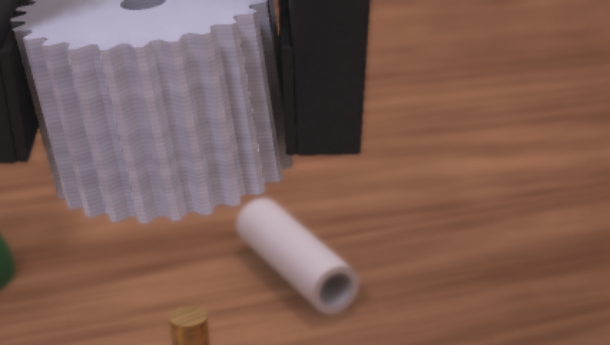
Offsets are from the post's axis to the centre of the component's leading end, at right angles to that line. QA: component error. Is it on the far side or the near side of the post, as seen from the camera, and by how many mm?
Far side, 2.1 mm
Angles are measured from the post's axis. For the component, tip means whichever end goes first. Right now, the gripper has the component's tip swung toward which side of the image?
Right
